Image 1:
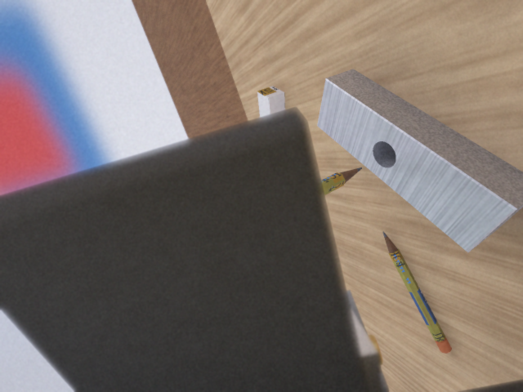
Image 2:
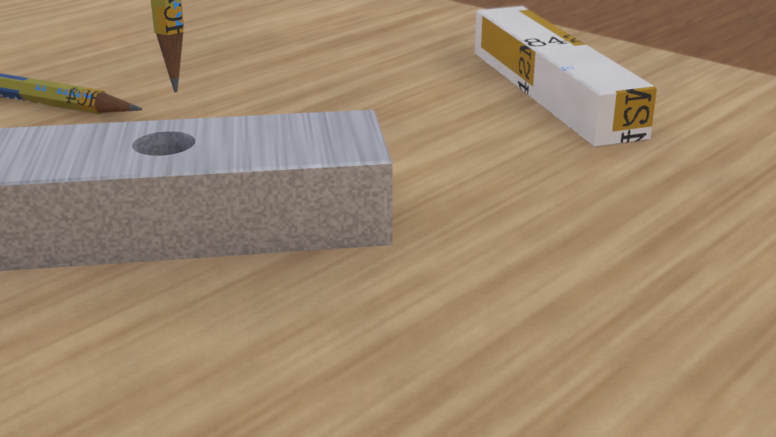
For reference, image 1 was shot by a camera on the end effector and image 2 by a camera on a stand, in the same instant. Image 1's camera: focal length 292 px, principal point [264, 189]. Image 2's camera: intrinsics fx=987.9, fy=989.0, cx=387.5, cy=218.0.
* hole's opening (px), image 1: [384, 154]
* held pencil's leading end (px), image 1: [361, 168]
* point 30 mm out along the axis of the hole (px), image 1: [342, 175]
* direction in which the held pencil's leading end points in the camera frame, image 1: [0.85, -0.40, 0.35]
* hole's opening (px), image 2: [163, 143]
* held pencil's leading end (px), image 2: [175, 92]
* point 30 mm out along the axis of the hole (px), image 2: [150, 23]
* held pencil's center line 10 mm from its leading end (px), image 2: [171, 53]
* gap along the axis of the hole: 1.03 cm
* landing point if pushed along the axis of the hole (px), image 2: [179, 130]
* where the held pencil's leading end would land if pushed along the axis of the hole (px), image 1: [374, 161]
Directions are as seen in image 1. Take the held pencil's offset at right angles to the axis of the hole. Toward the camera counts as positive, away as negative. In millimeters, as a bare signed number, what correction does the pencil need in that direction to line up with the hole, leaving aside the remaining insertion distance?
8.4
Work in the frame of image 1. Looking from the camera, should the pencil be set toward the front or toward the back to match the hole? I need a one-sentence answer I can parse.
It should be set toward the front.
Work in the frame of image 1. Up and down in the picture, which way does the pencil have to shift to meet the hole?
Up
